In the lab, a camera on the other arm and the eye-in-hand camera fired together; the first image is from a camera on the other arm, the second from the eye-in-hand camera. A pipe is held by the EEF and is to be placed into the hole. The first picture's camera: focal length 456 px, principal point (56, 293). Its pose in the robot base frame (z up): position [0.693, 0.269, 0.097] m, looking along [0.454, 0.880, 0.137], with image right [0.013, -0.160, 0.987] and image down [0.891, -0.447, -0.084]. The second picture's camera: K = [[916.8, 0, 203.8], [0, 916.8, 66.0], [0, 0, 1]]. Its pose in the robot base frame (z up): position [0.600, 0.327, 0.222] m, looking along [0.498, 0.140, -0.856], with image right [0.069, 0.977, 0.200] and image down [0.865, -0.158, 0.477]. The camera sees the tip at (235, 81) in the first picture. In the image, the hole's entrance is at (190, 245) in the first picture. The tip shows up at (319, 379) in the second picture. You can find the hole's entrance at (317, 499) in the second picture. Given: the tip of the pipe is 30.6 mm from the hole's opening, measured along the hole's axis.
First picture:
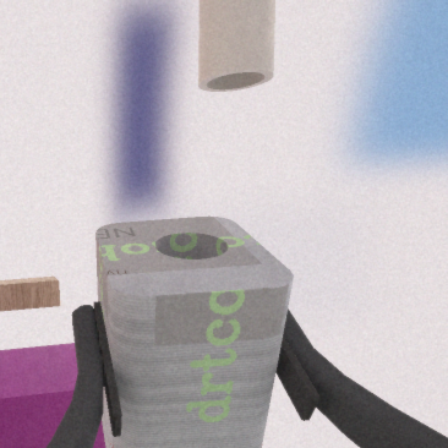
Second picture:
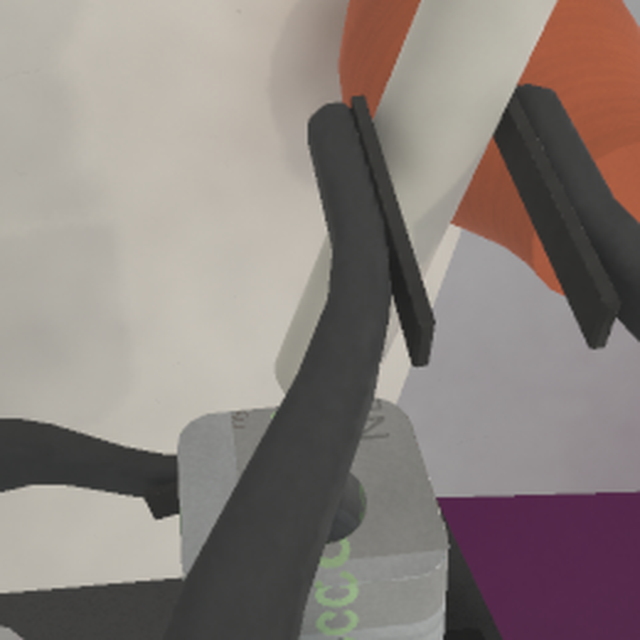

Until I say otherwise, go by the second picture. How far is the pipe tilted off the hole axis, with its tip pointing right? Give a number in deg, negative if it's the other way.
-19.4
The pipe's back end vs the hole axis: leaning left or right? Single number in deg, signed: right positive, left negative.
+19.4
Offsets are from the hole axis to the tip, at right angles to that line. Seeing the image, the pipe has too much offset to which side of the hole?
The right
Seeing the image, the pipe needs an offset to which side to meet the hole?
The left
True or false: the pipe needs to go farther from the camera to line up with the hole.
True
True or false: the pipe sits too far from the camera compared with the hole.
False
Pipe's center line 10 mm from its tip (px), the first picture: (235, 20)
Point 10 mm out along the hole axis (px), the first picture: (194, 198)
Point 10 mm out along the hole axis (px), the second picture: (315, 453)
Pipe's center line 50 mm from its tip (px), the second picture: (466, 46)
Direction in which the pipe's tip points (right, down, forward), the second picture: [-0.26, 0.86, 0.45]
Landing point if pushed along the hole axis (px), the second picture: (325, 534)
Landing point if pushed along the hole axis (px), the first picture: (219, 242)
